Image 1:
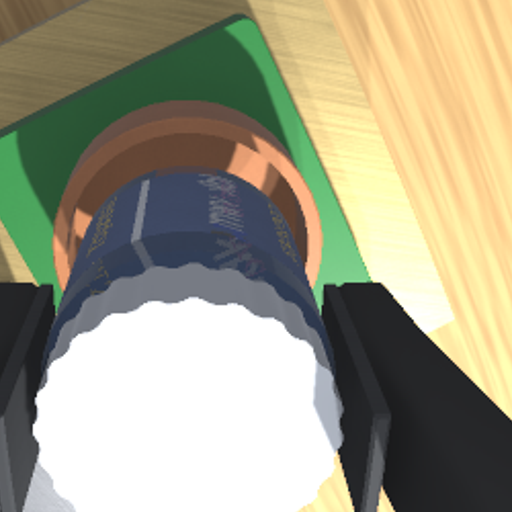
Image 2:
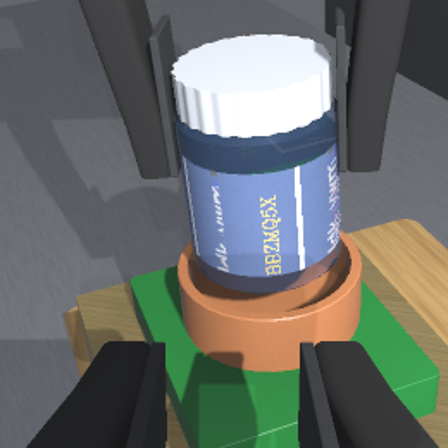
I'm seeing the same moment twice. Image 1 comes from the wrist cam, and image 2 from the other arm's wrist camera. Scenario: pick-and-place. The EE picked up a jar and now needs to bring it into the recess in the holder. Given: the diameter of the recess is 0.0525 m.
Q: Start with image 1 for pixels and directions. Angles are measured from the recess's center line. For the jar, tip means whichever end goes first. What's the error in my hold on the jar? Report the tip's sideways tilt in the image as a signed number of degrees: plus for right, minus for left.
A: 2°

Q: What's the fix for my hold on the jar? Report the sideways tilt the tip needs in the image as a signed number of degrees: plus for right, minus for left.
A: -2°

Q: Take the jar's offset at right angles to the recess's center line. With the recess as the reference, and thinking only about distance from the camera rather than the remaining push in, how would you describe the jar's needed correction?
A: Closer to the camera
